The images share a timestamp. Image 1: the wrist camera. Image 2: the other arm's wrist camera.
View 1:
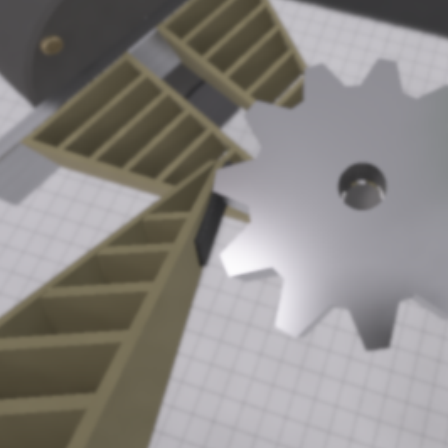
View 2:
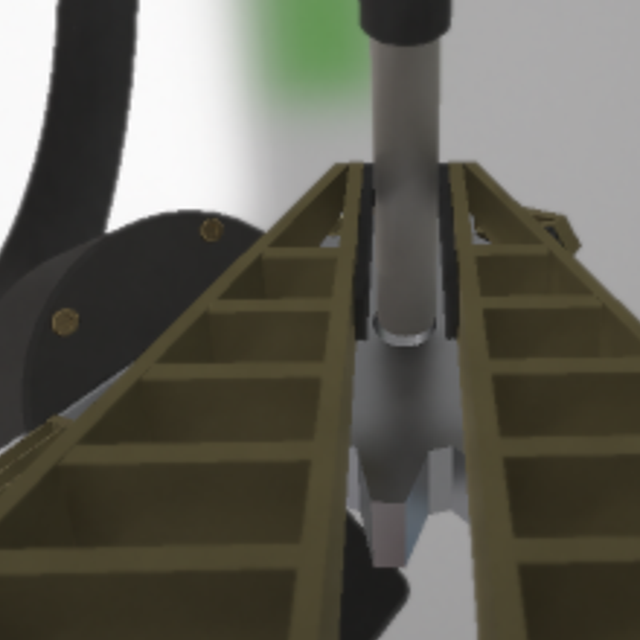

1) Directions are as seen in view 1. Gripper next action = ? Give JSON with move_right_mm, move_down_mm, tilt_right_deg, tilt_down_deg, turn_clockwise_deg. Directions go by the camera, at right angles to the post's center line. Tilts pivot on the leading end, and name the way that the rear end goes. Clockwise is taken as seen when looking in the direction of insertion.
{"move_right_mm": 0.0, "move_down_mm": -0.4, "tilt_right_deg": 0, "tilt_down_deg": 0, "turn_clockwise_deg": 0}
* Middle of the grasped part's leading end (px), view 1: [362, 202]
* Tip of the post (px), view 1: [362, 202]
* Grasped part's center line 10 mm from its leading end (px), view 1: [362, 189]
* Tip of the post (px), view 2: [406, 313]
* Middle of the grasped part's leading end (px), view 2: [404, 321]
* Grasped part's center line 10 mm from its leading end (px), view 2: [405, 371]
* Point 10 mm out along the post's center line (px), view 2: [406, 364]
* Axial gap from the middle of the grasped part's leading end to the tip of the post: 1.7 mm
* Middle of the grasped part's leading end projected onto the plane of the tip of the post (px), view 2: [404, 312]
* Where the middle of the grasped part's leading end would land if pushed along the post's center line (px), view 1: [363, 204]
